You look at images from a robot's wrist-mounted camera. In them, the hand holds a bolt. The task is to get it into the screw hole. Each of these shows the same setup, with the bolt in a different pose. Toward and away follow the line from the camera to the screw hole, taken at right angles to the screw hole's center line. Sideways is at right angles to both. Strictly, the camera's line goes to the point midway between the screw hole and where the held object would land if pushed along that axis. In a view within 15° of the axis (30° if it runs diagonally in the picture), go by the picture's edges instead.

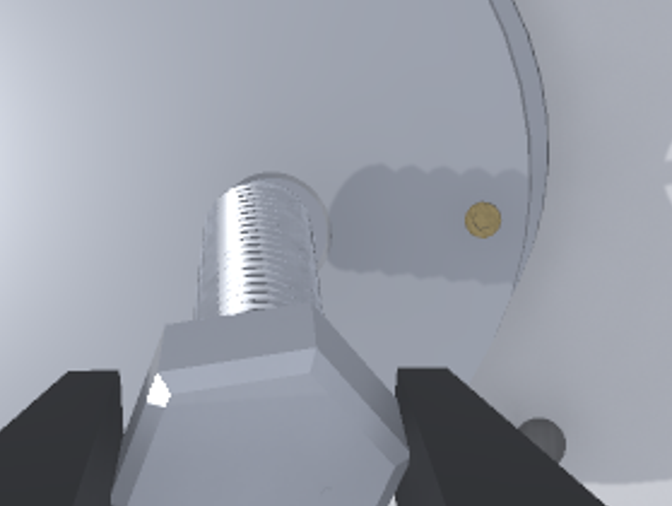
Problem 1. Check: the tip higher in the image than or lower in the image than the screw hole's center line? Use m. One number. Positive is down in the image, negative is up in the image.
-0.0015

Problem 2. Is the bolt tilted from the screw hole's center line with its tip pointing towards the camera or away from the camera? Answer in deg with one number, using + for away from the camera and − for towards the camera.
9

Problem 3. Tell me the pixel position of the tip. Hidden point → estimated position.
(258, 230)

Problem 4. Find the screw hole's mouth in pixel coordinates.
(273, 232)

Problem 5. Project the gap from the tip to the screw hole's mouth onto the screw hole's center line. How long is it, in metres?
0.0101 m

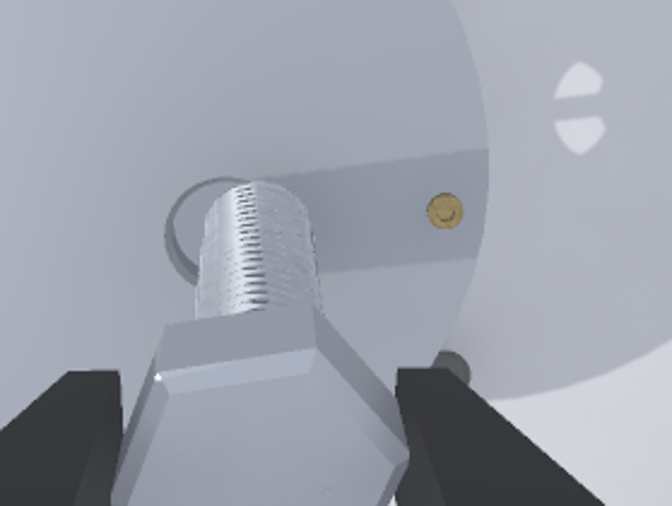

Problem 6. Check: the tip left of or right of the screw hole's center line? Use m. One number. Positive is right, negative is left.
0.0056

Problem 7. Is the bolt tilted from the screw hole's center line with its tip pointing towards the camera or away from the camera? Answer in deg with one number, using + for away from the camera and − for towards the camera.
0

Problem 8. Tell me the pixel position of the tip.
(258, 230)

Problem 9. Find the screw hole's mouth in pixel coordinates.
(227, 237)

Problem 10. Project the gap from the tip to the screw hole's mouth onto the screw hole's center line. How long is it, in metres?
0.0003 m

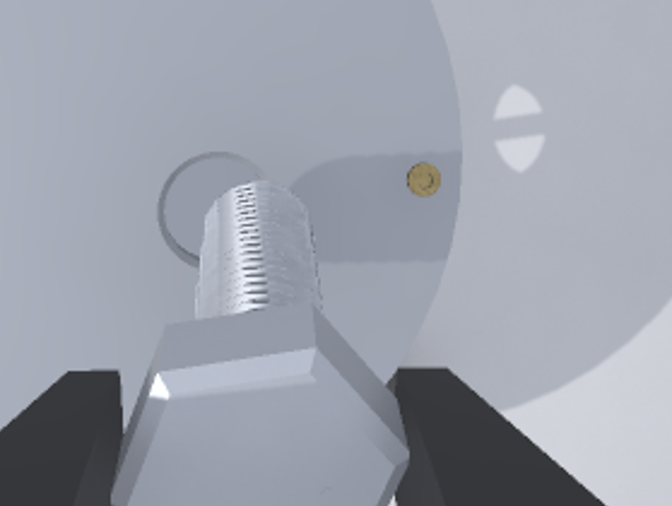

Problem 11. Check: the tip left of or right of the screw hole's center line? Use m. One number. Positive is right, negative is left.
0.0063

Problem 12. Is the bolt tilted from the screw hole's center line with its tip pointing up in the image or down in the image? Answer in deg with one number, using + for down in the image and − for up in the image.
-10

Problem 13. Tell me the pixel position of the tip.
(258, 230)

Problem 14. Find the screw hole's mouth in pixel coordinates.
(218, 212)

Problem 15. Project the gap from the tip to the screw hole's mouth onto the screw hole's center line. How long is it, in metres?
Unclear from nearly end-on: roughly 0.0000 to 0.0160 m. A side view would settle it.

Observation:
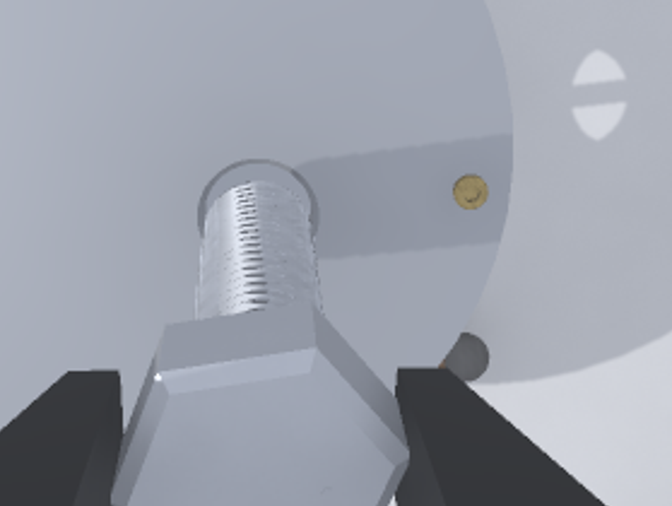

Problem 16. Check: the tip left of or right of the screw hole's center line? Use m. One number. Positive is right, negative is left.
0.0000

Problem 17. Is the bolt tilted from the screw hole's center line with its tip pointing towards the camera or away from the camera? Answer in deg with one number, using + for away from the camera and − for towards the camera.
0

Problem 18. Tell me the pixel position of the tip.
(258, 230)

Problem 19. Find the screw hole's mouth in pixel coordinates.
(258, 217)

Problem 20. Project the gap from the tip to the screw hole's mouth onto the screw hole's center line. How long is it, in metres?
0.0074 m

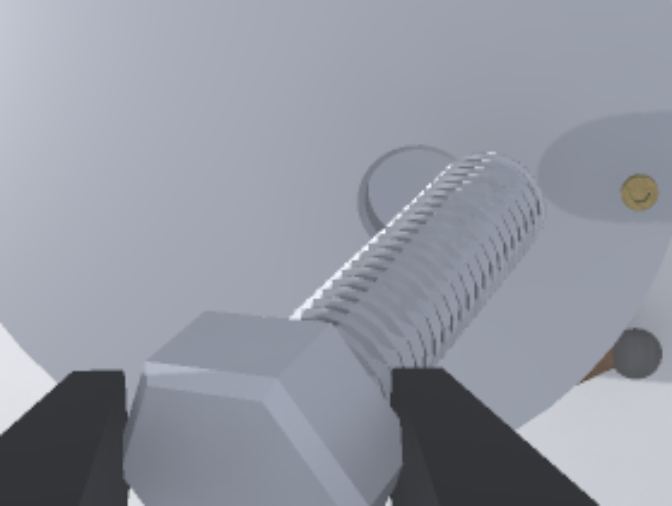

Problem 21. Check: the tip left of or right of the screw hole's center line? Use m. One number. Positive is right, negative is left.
0.0132

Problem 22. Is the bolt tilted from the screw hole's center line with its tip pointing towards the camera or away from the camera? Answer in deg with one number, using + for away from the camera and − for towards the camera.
-6

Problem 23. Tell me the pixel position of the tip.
(493, 203)

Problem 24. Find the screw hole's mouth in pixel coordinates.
(418, 203)

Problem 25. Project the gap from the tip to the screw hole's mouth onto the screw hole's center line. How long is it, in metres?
0.0136 m

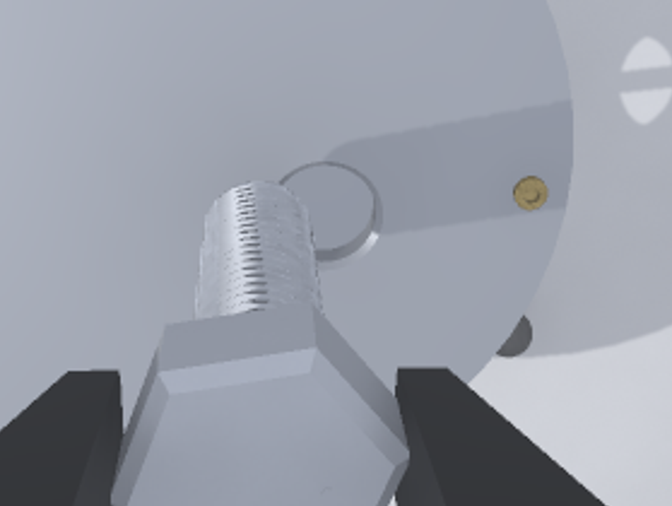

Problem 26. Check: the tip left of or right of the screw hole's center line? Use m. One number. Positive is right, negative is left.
-0.0125

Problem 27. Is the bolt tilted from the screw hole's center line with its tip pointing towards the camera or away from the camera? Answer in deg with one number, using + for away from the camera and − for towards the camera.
4

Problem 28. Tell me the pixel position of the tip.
(258, 230)

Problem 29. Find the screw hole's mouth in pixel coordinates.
(324, 217)

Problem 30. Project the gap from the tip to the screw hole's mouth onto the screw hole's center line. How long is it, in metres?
0.0135 m

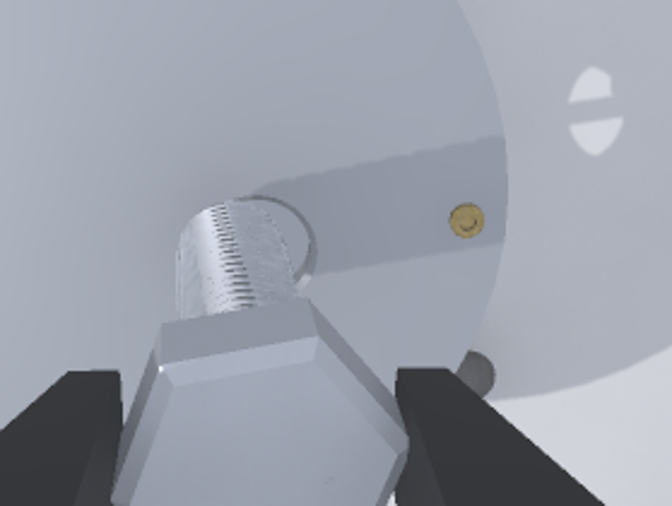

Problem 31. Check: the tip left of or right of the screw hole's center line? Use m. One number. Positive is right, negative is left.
-0.0047

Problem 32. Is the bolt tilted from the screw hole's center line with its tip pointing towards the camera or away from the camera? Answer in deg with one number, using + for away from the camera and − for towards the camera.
4

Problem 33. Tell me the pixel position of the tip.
(231, 251)

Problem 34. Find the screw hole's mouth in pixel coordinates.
(256, 253)

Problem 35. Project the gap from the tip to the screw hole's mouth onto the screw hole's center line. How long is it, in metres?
0.0065 m
